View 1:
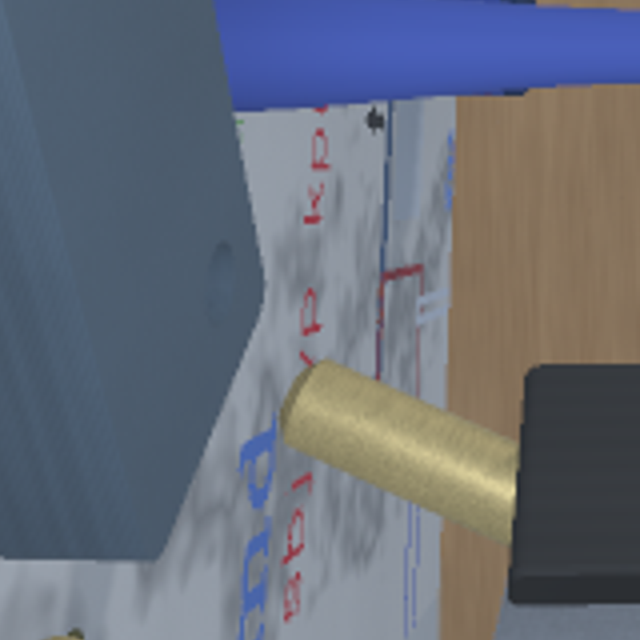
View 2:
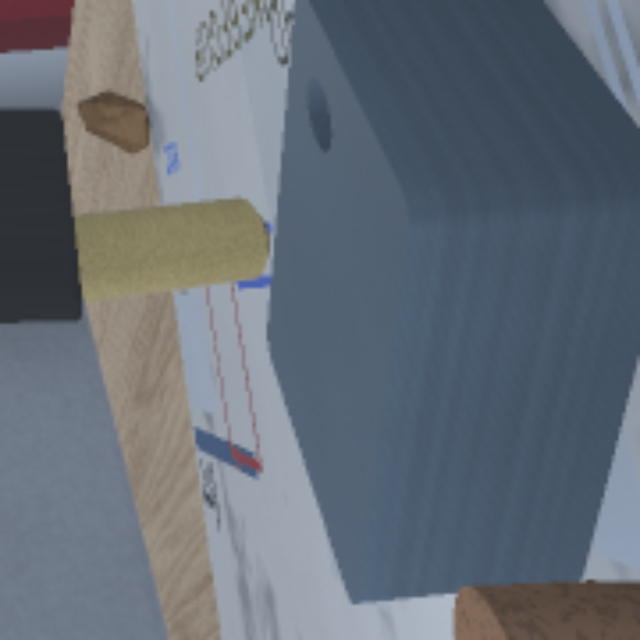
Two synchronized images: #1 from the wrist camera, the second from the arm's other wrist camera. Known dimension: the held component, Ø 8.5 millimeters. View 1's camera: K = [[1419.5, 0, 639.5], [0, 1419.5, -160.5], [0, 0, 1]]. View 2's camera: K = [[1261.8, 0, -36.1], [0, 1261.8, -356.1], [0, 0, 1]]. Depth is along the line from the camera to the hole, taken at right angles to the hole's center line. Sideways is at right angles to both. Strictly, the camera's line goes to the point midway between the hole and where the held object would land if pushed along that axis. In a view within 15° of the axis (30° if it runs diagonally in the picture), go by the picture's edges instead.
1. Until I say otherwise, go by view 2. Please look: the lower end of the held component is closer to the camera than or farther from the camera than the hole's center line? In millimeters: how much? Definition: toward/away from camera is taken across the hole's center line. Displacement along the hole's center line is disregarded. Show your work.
View 2: leading end at (255, 236), hole at (319, 114)
View 1: leading end at (293, 395), hole at (220, 284)
Let g be the gap along the axis, d the offset away from view 2's camera, and s the offset downward in view 2
s ≈ 12.9 mm
In view 2 it looks 9.3 mm out along the axis: 0.96 g + 0.28 d - 0.01 s = 9.3
In view 1 it looks 10.2 mm across the axis (down is positive): -1.0 d - 0.01 s = 10.2
Solving: g = 12.8 mm, d = -10.3 mm
Final answer: 10.3 mm closer
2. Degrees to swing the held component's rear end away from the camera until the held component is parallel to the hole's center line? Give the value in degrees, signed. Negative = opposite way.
21
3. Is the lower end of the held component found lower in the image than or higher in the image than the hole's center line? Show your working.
Leading end at (255, 236), hole at (319, 114)
Gap along the axis ≈ 12.9 mm
Pushed straight in, it lands at (365, 227)
Its miss has a component of 116.4 px down in the image
Scale that way ≈ 9.05 px/mm
Offset = 116.4 / 9.05 = 12.9 mm
Final answer: Lower
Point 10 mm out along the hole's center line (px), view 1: (310, 285)
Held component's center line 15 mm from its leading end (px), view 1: (432, 458)
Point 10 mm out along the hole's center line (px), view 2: (241, 120)
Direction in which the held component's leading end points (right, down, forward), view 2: [0.92, 0.08, 0.38]
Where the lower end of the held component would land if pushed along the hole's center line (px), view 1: (164, 393)
